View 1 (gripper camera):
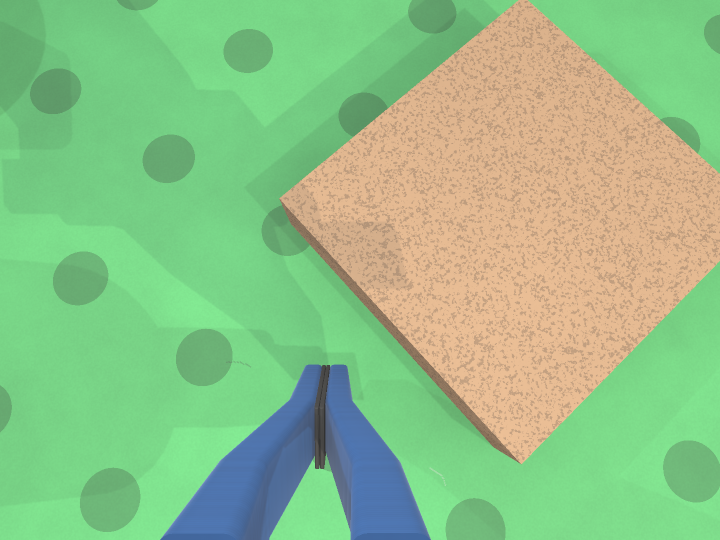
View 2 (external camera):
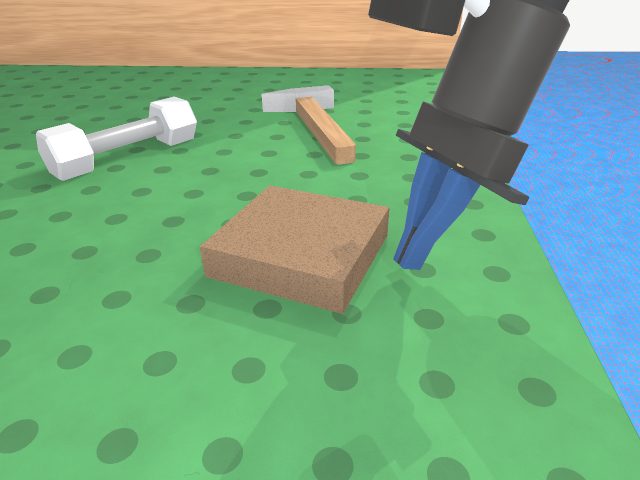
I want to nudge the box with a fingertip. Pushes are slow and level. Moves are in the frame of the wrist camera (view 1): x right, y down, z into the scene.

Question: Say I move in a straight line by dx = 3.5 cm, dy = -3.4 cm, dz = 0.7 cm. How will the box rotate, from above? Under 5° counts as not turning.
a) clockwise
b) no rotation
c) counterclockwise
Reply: b

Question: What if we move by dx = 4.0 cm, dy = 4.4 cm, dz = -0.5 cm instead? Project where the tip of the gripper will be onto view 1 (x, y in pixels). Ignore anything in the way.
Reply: (445, 525)

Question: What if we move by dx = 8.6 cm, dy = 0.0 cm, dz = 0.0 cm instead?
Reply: (575, 390)

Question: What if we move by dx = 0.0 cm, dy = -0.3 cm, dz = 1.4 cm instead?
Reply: (329, 372)
